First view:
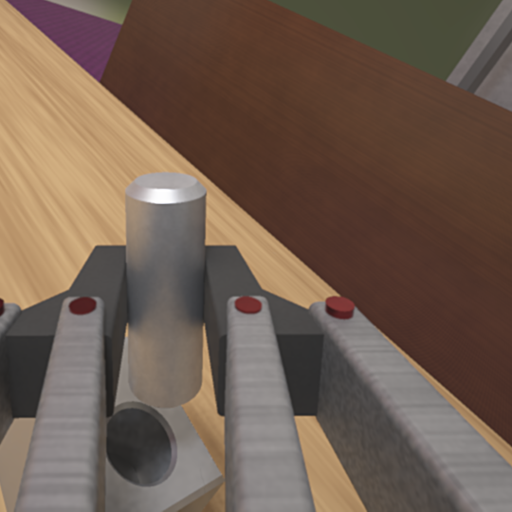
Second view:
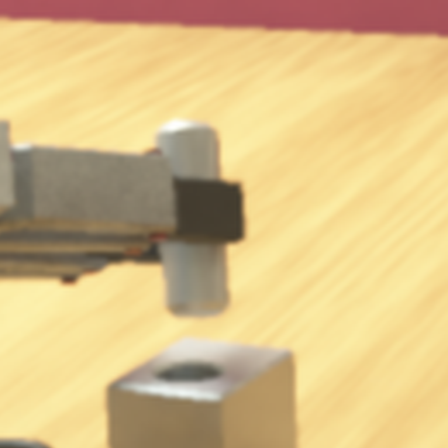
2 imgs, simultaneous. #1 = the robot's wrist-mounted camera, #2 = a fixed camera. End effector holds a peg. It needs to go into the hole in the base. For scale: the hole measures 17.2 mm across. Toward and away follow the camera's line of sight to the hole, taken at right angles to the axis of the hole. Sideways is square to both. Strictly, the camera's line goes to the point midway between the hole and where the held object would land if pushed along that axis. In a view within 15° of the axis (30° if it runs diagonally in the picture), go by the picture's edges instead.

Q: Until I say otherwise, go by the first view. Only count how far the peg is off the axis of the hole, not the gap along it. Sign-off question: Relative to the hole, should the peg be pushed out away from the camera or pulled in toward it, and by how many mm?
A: In toward the camera, 3.1 mm
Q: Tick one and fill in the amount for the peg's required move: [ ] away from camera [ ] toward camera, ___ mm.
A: Toward camera, 3.1 mm
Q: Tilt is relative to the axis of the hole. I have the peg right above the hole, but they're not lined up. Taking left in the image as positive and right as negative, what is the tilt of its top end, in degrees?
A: 26°
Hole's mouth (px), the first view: (140, 440)
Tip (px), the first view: (165, 386)
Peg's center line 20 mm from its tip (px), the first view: (165, 308)
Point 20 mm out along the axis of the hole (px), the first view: (175, 384)
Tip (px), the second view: (198, 314)
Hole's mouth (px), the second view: (188, 371)
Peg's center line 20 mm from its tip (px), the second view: (193, 238)
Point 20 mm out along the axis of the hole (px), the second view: (185, 296)
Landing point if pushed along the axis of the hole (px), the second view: (200, 369)
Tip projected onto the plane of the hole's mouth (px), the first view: (140, 425)
